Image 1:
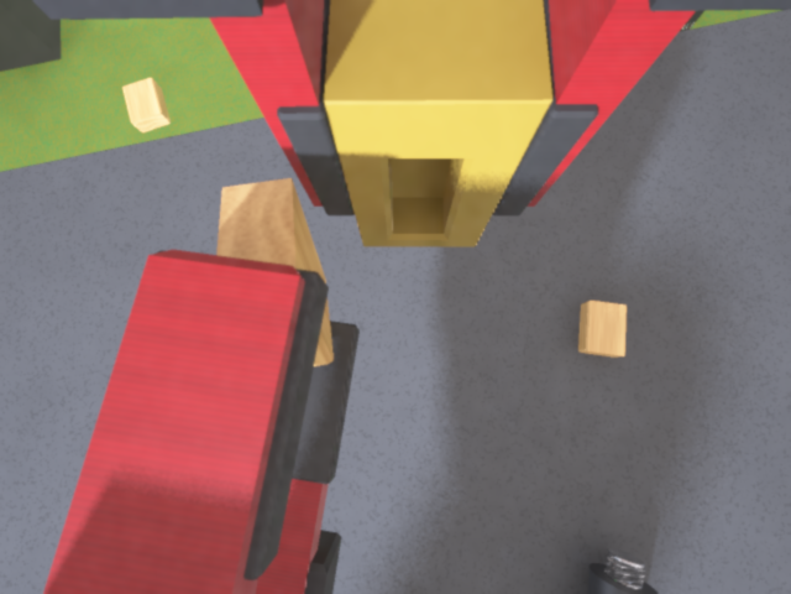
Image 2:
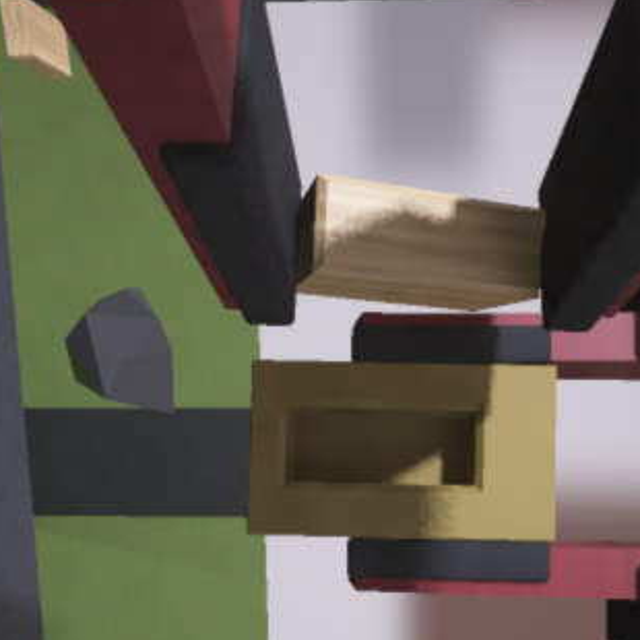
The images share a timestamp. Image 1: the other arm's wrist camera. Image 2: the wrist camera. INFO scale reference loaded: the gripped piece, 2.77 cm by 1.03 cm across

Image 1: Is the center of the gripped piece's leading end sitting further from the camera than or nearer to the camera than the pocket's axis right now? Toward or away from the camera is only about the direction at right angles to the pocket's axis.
Further
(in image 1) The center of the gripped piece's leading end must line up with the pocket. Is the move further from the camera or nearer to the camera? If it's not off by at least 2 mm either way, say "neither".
Nearer
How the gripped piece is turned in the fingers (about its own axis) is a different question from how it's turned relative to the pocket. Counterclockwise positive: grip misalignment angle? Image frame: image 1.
-3°
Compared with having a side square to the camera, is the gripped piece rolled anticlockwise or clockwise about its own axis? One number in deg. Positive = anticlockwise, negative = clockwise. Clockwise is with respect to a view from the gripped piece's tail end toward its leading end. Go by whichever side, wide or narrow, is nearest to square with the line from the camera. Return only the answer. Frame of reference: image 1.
+15
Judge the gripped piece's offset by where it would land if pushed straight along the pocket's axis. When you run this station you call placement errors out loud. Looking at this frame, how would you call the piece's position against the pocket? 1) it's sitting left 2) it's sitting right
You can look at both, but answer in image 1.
1
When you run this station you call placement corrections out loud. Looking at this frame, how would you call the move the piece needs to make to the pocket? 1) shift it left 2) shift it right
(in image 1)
2
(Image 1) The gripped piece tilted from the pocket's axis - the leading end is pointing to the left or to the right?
Left
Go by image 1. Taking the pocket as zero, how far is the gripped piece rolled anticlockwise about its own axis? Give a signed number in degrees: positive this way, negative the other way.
-1
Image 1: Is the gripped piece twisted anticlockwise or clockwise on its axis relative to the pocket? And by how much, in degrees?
Clockwise, 1 deg
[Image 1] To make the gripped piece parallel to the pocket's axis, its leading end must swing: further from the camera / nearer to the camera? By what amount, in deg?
Nearer, 19 deg
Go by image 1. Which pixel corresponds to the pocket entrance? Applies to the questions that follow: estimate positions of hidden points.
(421, 208)
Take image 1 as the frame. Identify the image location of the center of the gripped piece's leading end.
(283, 237)
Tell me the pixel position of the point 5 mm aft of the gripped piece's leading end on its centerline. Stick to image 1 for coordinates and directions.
(283, 259)
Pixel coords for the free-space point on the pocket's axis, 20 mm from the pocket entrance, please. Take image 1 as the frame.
(421, 314)
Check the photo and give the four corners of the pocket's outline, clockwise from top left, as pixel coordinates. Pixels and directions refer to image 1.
(387, 162), (465, 162), (443, 238), (392, 238)
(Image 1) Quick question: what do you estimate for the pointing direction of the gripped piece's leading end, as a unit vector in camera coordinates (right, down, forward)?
[-0.17, -0.85, 0.50]
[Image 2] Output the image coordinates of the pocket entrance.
(380, 445)
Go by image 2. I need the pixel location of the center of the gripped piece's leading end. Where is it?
(385, 266)
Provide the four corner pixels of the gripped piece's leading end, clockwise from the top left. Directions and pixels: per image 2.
(297, 224), (470, 247), (465, 305), (294, 287)
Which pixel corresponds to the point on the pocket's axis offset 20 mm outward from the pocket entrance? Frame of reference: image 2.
(380, 432)
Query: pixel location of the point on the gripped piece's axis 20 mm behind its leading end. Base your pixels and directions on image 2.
(437, 239)
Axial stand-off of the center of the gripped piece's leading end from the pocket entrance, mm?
6 mm
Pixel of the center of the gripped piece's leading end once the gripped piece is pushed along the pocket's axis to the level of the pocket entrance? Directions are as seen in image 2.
(385, 281)
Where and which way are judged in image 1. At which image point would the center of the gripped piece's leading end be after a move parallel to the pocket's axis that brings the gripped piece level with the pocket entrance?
(285, 207)
